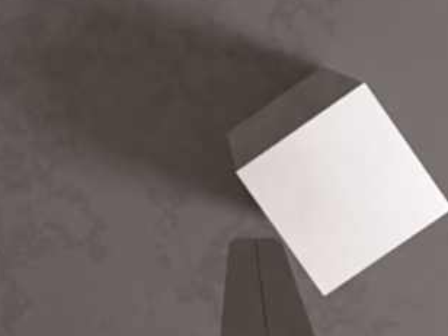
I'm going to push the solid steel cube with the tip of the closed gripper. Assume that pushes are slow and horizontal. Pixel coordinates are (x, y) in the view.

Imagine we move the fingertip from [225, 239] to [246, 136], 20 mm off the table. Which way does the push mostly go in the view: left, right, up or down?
up

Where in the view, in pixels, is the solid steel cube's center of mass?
[323, 165]

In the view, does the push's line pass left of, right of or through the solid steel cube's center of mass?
Left of it

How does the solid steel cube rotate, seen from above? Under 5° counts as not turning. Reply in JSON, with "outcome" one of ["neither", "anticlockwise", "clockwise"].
{"outcome": "clockwise"}
